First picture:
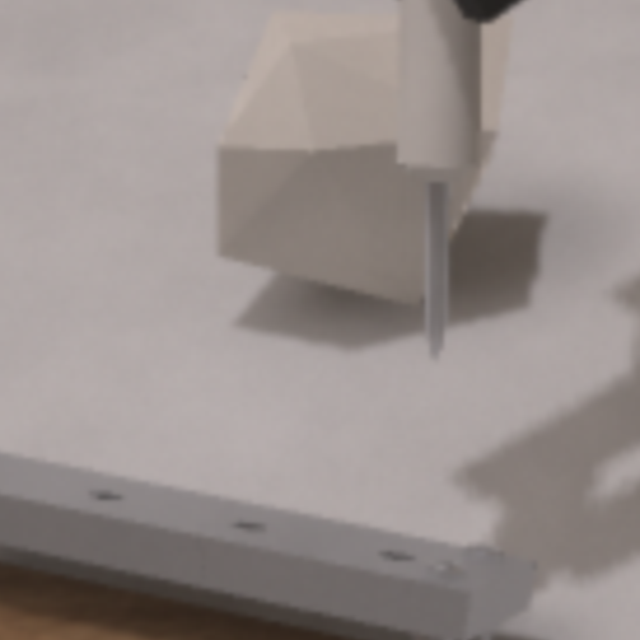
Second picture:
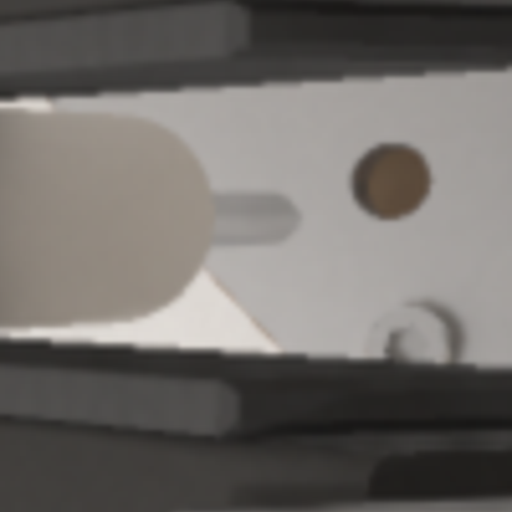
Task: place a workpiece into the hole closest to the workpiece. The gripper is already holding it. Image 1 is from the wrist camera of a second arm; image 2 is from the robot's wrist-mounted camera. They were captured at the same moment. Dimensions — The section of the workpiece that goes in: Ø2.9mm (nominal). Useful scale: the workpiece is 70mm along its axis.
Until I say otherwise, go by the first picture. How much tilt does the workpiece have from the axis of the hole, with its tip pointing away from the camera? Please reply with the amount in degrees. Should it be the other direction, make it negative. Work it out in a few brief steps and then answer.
If it were straight, the workpiece would be seen about 84° from end-on
It's seen about 78° from end-on
Its rear end leans 84 - 78 = 6° towards the camera, so its tip points away from the camera
Final answer: +6
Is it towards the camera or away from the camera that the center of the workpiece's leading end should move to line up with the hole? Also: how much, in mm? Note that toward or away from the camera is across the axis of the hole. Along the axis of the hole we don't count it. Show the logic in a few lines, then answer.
Tip at (435, 361), hole at (397, 556)
Gap along the axis ≈ 25.2 mm
Pushed straight in, it lands at (405, 562)
Its miss has a component of 4.8 px towards the camera
Scale that way ≈ 1.6 px/mm
Offset = 4.8 / 1.6 = 3.0 mm
Final answer: 3.0 mm away
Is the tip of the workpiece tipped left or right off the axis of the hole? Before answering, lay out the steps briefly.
Tip at (435, 361)
30 mm back along its center line: (439, 115)
If it were straight, that would be at (470, 116)
The difference has a component of 31.2 px left
At about 8.36 px/mm, that's 31.2 / 8.36 = 3.7 mm
Its rear end leans asin(3.7 / 30) = 7° that way, so its tip points right
Final answer: right
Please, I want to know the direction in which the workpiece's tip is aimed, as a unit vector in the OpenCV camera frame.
[-0.03, 0.98, 0.20]
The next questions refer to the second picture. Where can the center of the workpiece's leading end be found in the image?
(299, 219)
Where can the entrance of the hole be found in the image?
(390, 181)
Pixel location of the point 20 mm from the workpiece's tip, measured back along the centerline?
(150, 219)
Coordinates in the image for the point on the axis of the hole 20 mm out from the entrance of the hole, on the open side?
(327, 163)
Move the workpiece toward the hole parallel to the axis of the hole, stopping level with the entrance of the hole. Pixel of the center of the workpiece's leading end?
(382, 235)
